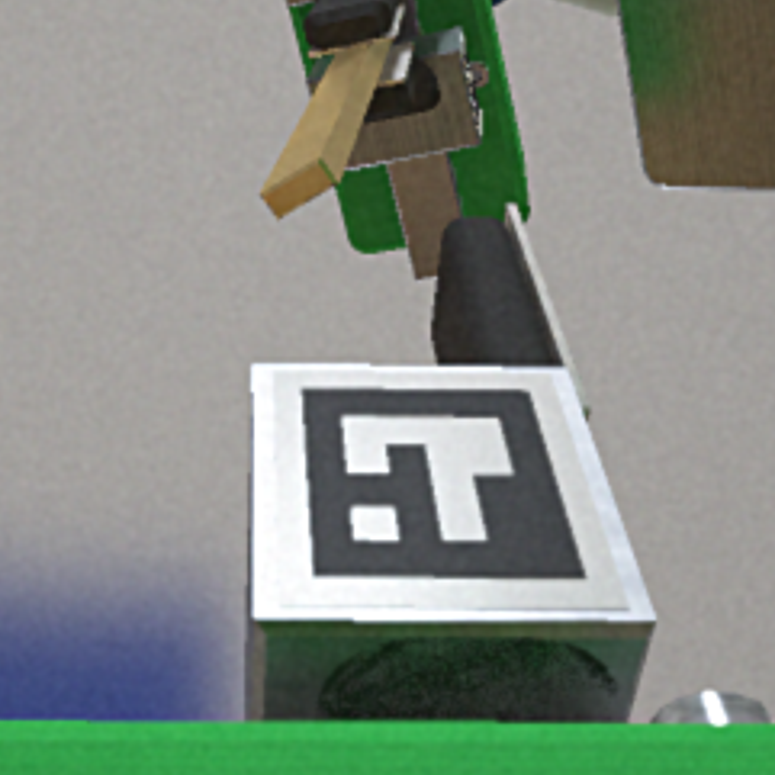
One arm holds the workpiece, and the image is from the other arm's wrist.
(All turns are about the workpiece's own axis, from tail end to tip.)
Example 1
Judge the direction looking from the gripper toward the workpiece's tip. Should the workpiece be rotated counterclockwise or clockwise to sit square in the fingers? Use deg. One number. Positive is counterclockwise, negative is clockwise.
20.6

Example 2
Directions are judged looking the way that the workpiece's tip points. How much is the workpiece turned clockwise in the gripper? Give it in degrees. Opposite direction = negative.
20.6

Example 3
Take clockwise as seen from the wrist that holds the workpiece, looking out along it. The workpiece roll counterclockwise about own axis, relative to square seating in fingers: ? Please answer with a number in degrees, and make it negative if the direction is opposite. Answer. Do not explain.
-20.6

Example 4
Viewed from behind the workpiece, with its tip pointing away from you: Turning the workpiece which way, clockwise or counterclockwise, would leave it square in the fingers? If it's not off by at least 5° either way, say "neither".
counterclockwise
